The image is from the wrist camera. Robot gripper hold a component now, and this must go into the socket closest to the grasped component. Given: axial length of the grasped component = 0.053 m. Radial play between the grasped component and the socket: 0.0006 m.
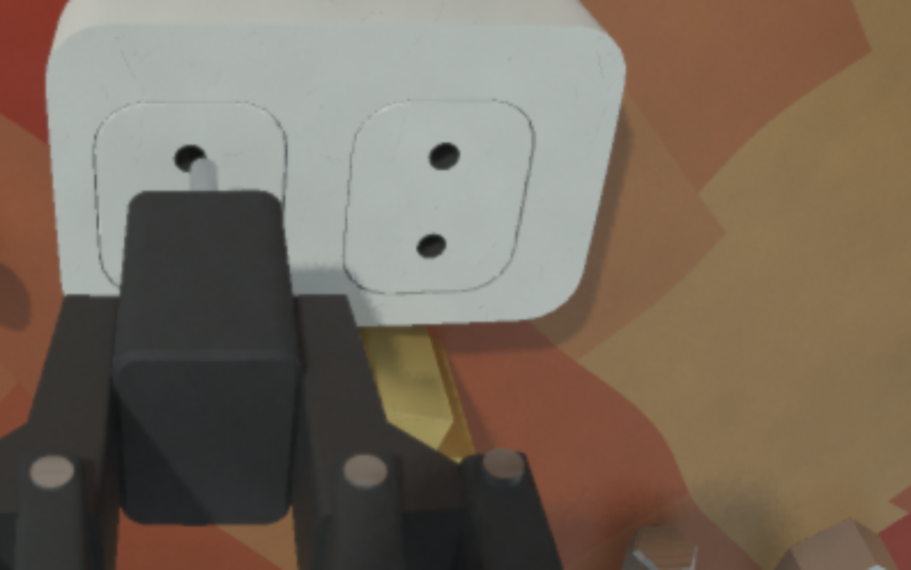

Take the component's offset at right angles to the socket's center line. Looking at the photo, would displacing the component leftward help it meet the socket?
Yes

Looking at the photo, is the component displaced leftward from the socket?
No

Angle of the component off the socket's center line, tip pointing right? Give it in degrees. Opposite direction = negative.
1

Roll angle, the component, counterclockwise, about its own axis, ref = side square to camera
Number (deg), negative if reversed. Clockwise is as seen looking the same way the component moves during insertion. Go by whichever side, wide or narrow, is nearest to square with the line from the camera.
-1

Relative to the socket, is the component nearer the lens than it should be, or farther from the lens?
Nearer

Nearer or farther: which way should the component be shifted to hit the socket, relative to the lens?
Farther
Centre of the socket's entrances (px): (190, 205)
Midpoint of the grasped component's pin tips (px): (203, 217)
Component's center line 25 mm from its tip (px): (204, 311)
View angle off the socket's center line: 33 degrees
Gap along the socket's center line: 9 mm
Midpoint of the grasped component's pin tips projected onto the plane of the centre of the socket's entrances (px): (202, 190)
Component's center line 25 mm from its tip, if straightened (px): (207, 311)
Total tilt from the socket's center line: 1 degree
